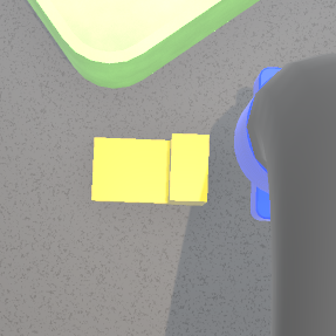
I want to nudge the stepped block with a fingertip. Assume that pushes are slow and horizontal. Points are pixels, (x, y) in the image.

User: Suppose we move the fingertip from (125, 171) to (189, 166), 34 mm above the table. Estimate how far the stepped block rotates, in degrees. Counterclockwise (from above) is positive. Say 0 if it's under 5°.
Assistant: 0
